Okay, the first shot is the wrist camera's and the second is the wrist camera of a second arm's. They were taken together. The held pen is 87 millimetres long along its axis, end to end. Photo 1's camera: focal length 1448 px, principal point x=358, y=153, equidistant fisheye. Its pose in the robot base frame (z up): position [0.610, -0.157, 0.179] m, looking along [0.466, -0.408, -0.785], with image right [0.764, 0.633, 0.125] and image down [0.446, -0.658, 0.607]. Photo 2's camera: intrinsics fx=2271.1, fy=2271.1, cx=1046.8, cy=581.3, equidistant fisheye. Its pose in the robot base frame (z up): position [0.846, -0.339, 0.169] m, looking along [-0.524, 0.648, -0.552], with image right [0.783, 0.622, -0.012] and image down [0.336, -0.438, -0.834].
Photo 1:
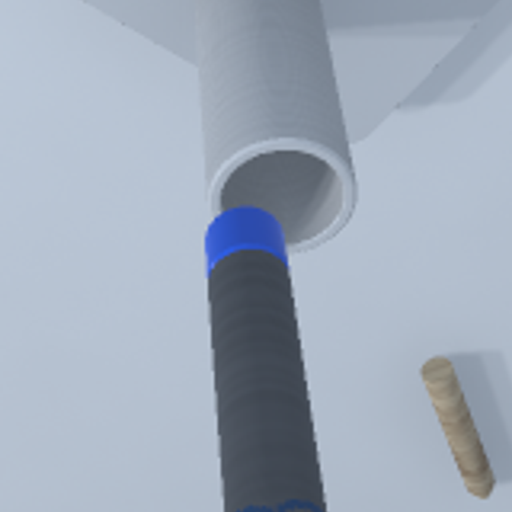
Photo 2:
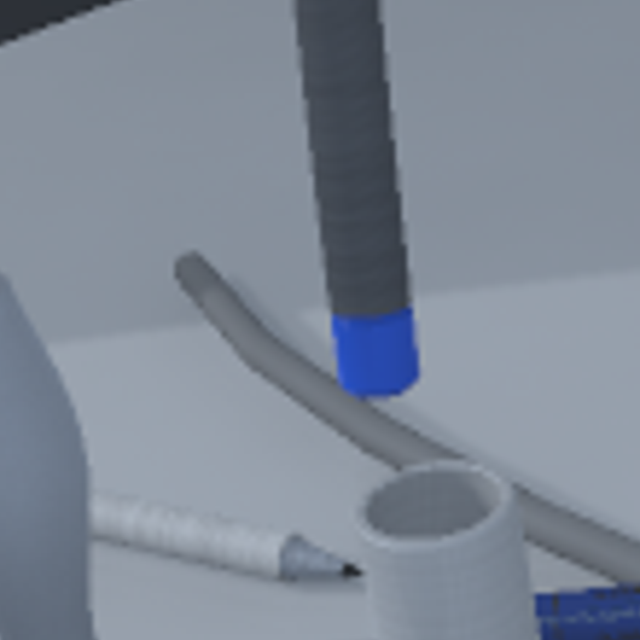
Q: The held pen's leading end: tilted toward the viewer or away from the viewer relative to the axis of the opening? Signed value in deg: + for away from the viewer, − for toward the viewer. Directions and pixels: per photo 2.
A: -7

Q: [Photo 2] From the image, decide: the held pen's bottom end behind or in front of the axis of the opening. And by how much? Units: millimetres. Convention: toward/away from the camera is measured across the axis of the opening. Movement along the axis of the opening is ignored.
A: behind, 6 mm

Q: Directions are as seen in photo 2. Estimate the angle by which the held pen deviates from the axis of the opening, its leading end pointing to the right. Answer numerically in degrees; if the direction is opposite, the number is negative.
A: -2

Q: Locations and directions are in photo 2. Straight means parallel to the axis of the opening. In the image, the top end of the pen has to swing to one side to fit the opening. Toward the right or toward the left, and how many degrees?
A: Toward the left, 2°

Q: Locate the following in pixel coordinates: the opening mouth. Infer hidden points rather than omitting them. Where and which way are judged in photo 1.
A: x=282, y=200

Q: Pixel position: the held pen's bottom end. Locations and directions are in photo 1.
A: x=244, y=235

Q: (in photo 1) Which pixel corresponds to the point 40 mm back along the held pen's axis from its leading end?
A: x=274, y=504

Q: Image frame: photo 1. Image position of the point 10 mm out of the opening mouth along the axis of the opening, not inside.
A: x=290, y=260

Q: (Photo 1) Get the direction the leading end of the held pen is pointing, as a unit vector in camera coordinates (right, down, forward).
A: [-0.13, -0.50, 0.86]

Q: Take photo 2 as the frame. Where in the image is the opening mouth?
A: x=433, y=501

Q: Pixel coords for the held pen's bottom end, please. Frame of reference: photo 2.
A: x=381, y=388

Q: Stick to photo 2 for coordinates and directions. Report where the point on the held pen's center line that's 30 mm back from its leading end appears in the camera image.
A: x=346, y=92

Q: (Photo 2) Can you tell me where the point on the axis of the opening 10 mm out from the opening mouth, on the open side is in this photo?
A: x=418, y=412

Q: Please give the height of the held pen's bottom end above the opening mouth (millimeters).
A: 10 mm

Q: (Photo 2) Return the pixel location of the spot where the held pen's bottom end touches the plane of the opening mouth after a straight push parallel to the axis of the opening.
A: x=397, y=479

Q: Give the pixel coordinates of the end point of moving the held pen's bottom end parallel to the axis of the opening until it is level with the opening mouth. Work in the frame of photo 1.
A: x=237, y=172

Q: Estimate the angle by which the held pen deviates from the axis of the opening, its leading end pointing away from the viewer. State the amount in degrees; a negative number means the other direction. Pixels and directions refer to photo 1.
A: 8

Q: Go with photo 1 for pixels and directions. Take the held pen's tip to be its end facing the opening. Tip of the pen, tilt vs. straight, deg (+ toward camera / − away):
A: -8°
